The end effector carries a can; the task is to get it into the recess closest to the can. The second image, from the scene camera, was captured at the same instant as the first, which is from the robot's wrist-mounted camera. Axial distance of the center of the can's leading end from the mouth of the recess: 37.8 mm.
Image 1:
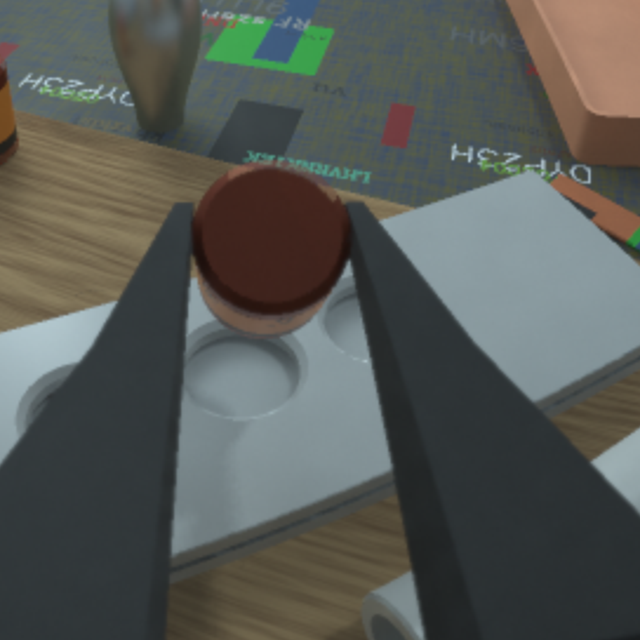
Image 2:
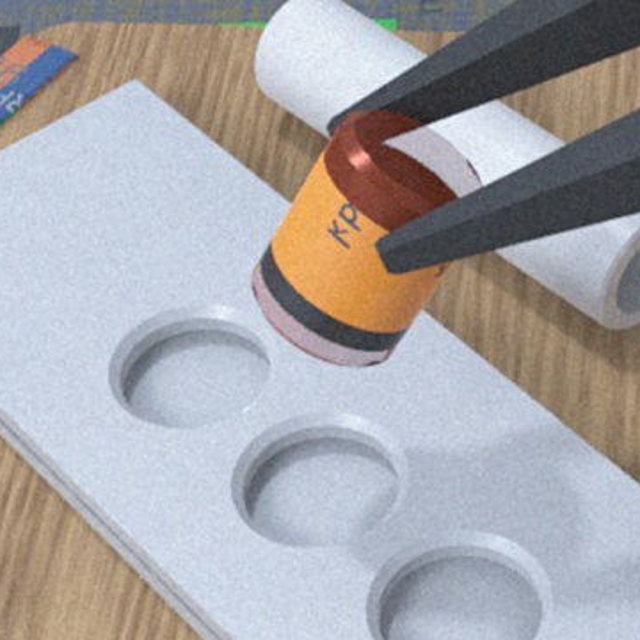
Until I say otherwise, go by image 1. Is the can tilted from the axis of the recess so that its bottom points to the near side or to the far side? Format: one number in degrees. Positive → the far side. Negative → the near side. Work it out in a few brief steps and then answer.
If it were straight, the can would be seen about 46° from end-on
It's seen about 12° from end-on
Its upper end leans 46 - 12 = 34° to the near side, so its bottom points to the far side
Answer: +34

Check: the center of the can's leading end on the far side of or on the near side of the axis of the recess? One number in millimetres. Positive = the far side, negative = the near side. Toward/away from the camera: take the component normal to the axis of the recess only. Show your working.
Image 1: bottom at (263, 275), recess at (240, 365)
Image 2: bottom at (319, 318), recess at (320, 478)
Let g be the gap along the axis, d the offset away from image 1's camera, and s the offset to the right in image 1
s ≈ 4.9 mm
In image 1 it looks 19.9 mm out along the axis: 0.64 g + 0.77 d - 0.01 s = 19.9
In image 2 it looks 5.0 mm across the axis (right is positive): -1.0 d - 0.09 s = 5.0
Solving: g = 37.7 mm, d = -5.4 mm
Answer: -5.4

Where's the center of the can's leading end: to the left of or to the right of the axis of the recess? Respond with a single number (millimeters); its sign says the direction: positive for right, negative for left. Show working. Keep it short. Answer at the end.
Bottom at (263, 275), recess at (240, 365)
Gap along the axis ≈ 37.8 mm
Pushed straight in, it lands at (259, 382)
Its miss has a component of 19.5 px right
Scale that way ≈ 3.97 px/mm
Offset = 19.5 / 3.97 = 4.9 mm
Answer: +4.9
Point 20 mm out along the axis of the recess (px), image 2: (307, 410)
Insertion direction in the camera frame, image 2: [0.00, 0.62, 0.78]
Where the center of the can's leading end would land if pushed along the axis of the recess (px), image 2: (341, 453)
